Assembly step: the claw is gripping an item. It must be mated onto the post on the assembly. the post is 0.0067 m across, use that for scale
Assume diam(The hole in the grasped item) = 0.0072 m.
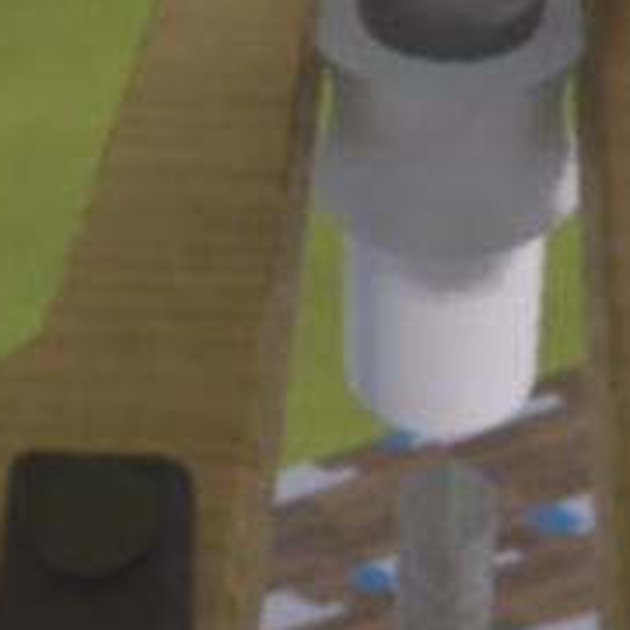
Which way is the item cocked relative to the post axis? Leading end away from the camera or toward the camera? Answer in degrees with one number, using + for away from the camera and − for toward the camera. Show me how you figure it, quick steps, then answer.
If it were straight, the item would be seen about 37° from end-on
It's seen about 45° from end-on
Its rear end leans 45 - 37 = 8° away from the camera, so its leading end points toward the camera
So: -8
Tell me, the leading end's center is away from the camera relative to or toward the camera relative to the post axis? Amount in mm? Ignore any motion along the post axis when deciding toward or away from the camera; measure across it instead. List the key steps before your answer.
Leading end at (440, 366), post at (447, 503)
Gap along the axis ≈ 15.9 mm
Pushed straight on, it lands at (434, 517)
Its miss has a component of 14.7 px toward the camera
Scale that way ≈ 13.41 px/mm
Offset = 14.7 / 13.41 = 1.1 mm
So: Toward, 1.1 mm
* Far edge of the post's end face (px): (448, 459)
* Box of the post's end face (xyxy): [397, 460, 497, 548]
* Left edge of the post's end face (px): (397, 501)
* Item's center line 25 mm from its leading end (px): (449, 25)
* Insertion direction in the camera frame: [-0.02, 0.79, 0.61]
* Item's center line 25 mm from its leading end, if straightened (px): (450, 64)
